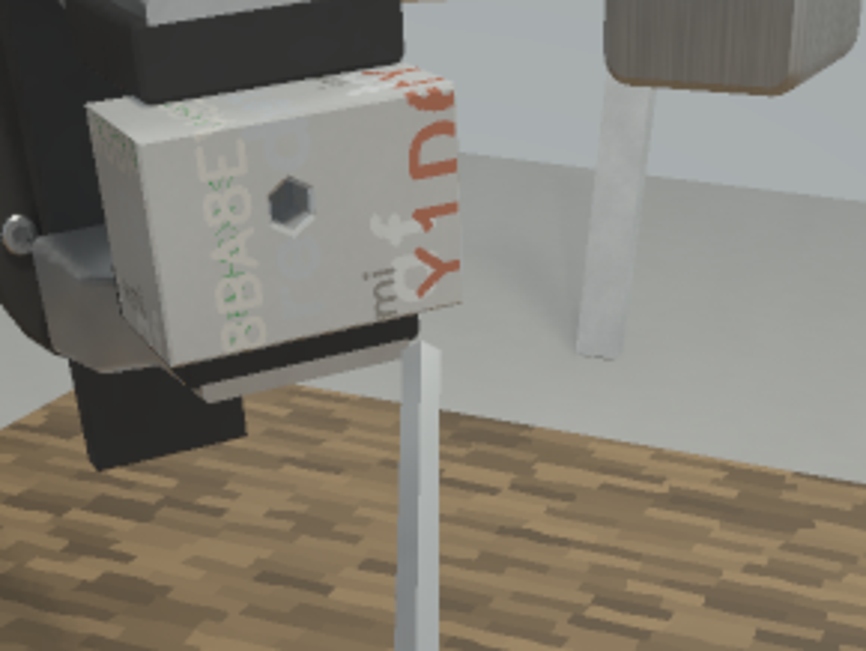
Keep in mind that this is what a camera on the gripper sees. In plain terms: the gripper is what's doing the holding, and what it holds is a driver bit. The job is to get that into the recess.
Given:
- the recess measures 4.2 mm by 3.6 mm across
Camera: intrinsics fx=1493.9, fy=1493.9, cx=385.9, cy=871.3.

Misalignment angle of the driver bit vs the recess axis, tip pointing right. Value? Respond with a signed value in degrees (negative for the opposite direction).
24

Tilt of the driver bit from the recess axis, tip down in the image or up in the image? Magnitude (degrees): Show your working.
Tip at [421, 356]
30 mm back along its center line: [416, 627]
If it were straight, that would be at [603, 492]
The difference has a component of 129.7 px down in the image
At about 13.03 px/mm, that's 129.7 / 13.03 = 10.0 mm
Its tail end leans asin(10.0 / 30) = 19° that way, so its tip points up in the image
Final answer: Up, 19 degrees

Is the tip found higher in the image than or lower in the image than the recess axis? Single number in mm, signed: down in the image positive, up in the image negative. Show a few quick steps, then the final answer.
Tip at [421, 356], recess at [291, 206]
Gap along the axis ≈ 16.1 mm
Pushed straight in, it lands at [346, 301]
Its miss has a component of 101.7 px down in the image
Scale that way ≈ 11.76 px/mm
Offset = 101.7 / 11.76 = 8.6 mm
Final answer: 8.6

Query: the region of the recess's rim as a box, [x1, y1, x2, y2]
[270, 182, 311, 230]

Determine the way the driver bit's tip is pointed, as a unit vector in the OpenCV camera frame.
[0.02, -0.84, 0.54]

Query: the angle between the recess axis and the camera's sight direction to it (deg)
24 degrees
